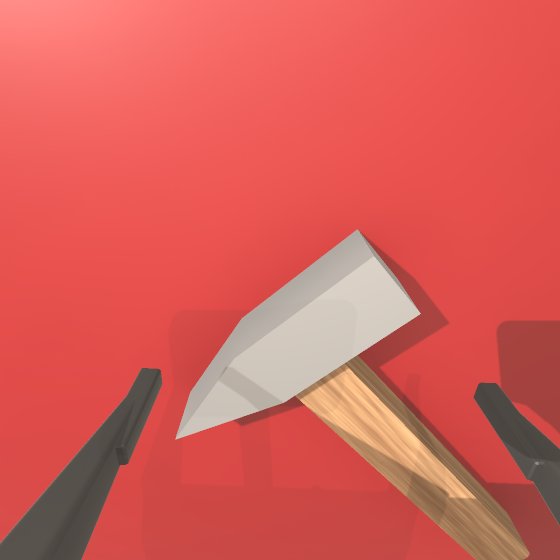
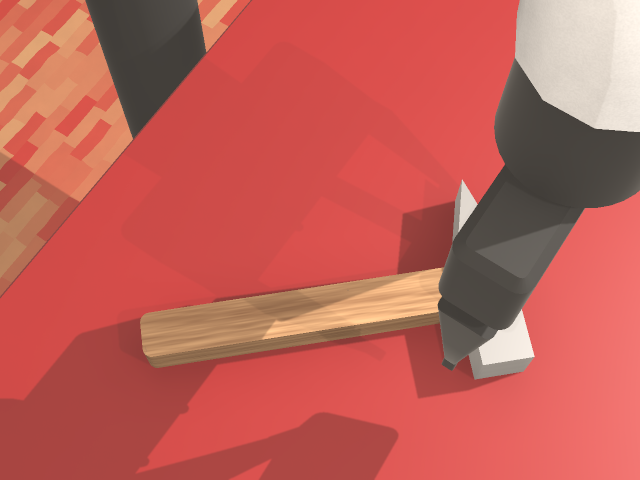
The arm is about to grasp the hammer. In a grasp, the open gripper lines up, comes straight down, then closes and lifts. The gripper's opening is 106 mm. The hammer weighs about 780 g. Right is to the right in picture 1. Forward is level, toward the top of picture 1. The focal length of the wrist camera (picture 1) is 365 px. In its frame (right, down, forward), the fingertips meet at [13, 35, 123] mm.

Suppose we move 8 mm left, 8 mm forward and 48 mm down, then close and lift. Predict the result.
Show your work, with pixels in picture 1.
Open fingertips: [172, 290] and [409, 301]
Their height above the table: 6 mm
Way in: clear.
The fingers overlap it by 25 mm from their tips.
Width at the pads: 41 mm
Once gripped, the pads press on it about 30° from head-on.
Weight: about 780 g
Center of mass: [309, 349], 25 mm horizontally from the middle of where it's gripped
That's more twist than the pads can resist.
Answer: It swings in the fingers, since they grip too far from its center of mass.
